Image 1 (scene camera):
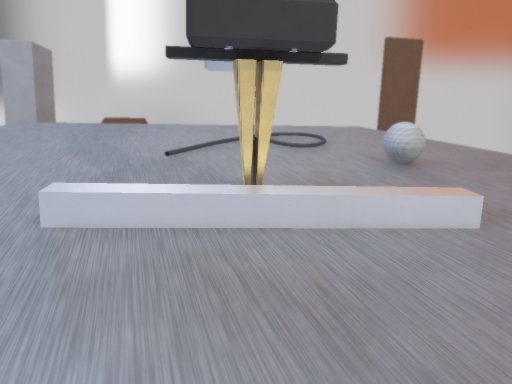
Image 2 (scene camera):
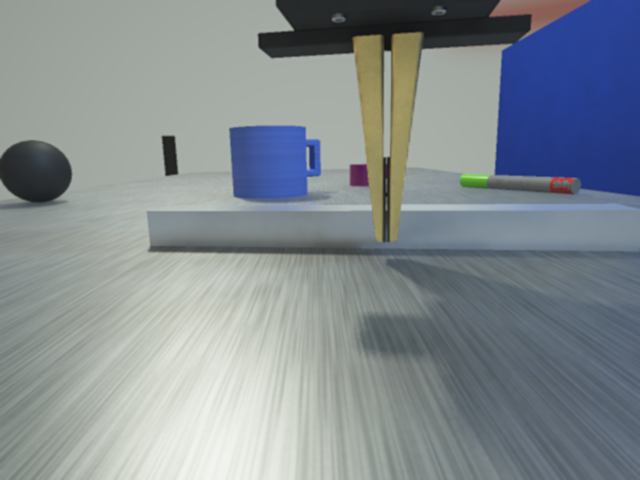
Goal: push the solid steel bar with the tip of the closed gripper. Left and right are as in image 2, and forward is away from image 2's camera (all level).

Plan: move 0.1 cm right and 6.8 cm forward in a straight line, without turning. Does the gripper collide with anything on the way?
Yes.
